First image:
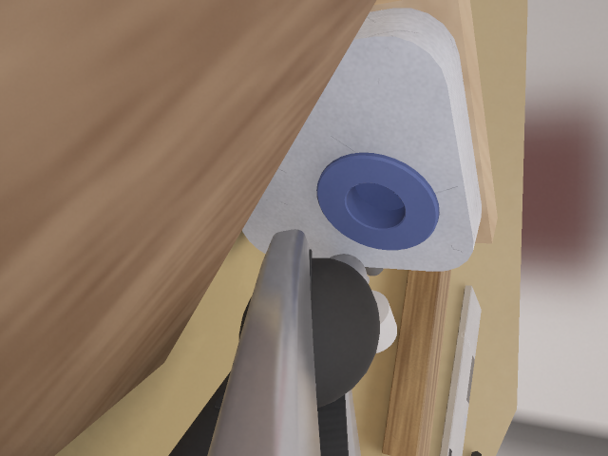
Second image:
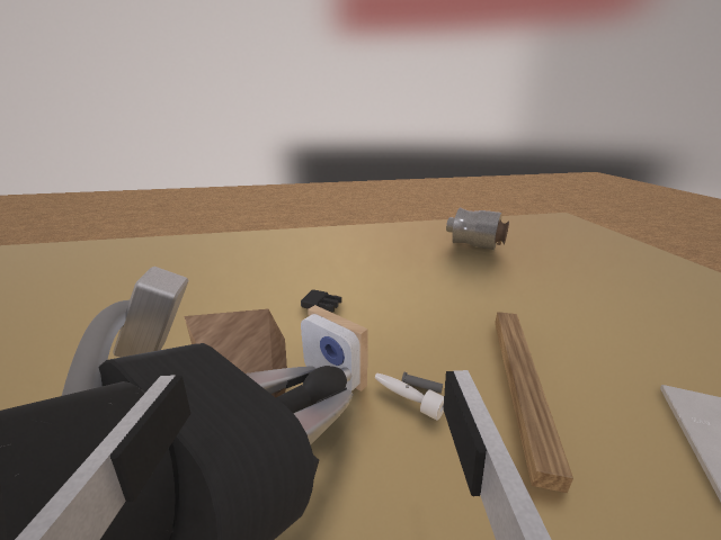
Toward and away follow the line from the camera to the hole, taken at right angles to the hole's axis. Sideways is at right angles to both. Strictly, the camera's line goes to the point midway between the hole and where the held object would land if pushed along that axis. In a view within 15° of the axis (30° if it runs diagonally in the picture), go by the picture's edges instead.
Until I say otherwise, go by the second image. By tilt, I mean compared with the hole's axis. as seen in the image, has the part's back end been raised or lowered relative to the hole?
it's been raised.
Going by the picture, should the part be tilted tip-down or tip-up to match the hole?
tip-up
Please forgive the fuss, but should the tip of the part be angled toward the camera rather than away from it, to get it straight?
No
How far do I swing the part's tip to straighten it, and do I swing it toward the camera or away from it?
7.5°, away from the camera
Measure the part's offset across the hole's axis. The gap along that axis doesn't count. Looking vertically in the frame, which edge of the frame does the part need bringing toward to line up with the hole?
The top edge
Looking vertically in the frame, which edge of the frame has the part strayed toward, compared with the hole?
The bottom edge
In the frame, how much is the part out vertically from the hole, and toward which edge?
20 mm, toward the bottom edge
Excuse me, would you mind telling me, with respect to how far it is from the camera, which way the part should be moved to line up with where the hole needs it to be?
Farther from the camera
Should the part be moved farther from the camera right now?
Yes
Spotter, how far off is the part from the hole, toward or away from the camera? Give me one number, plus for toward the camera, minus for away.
+3 mm
